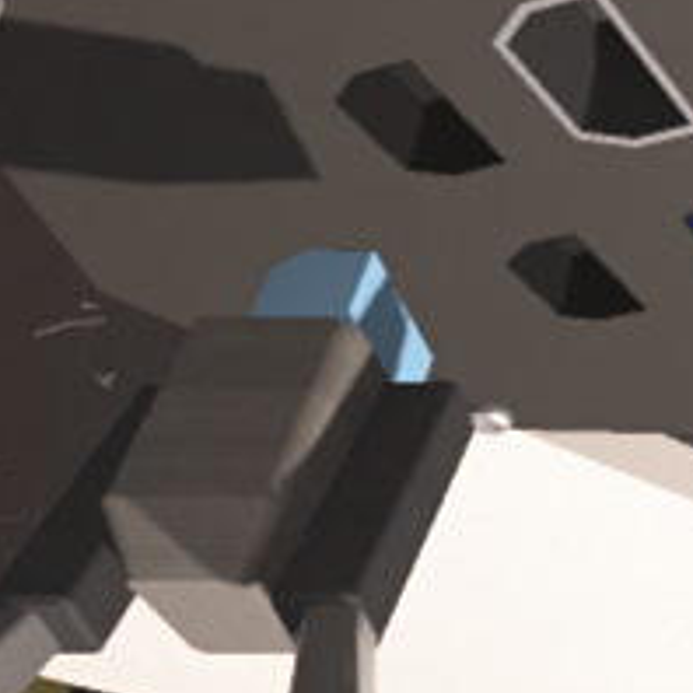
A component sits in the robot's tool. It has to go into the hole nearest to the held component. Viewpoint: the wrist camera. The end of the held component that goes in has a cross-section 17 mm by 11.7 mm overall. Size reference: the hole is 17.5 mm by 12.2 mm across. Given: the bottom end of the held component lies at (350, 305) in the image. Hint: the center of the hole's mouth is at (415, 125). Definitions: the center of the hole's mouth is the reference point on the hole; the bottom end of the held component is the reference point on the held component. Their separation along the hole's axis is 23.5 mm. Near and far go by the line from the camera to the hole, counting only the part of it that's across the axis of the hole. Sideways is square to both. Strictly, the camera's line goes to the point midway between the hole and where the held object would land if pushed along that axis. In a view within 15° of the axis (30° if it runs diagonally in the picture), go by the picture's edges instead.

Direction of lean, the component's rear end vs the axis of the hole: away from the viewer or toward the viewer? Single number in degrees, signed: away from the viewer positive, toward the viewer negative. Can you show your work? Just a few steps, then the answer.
Tip at (350, 305)
30 mm back along its center line: (249, 542)
If it were straight, that would be at (272, 557)
The difference has a component of 8.6 px toward the viewer
At about 4.37 px/mm, that's 8.6 / 4.37 = 2.0 mm
Its rear end leans asin(2.0 / 30) = 4° that way, so its tip points away from the viewer
Final answer: -4

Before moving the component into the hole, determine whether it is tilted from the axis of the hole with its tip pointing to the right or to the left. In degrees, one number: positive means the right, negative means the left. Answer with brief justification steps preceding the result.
Tip at (350, 305)
30 mm back along its center line: (249, 542)
If it were straight, that would be at (272, 557)
The difference has a component of 26.4 px to the left
At about 11.87 px/mm, that's 26.4 / 11.87 = 2.2 mm
Its rear end leans asin(2.2 / 30) = 4° that way, so its tip points to the right
Final answer: +4

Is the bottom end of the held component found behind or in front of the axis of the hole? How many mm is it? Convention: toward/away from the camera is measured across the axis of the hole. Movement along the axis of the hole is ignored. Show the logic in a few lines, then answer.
Tip at (350, 305), hole at (415, 125)
Gap along the axis ≈ 23.5 mm
Pushed straight in, it lands at (401, 142)
Its miss has a component of 20.6 px away from the viewer
Scale that way ≈ 5.52 px/mm
Offset = 20.6 / 5.52 = 3.7 mm
Final answer: 3.7 mm behind

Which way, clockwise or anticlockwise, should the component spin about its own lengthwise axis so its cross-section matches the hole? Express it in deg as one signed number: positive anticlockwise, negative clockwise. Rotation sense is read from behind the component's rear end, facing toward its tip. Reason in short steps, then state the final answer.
Across its tip, its midline runs from (296, 305) to (405, 305)
Matched to the hole, that would run from (305, 315) to (396, 294)
So it's rolled about 17° clockwise
Final answer: +17

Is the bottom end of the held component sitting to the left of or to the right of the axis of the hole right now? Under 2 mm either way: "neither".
neither

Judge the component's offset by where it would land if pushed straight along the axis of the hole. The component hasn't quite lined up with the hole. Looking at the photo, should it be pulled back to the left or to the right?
It should be pulled back to the right.
